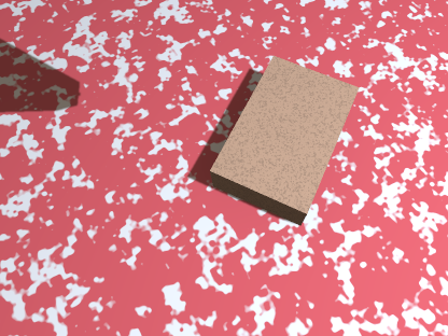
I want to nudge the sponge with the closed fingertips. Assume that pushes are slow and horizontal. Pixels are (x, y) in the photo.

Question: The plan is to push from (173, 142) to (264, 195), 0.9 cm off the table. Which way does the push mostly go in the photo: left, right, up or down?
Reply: right

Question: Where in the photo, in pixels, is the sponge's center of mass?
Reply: (286, 136)

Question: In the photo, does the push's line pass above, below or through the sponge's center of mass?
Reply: Below it

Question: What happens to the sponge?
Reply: It slides, and turns counterclockwise by about 35° (seen from above).
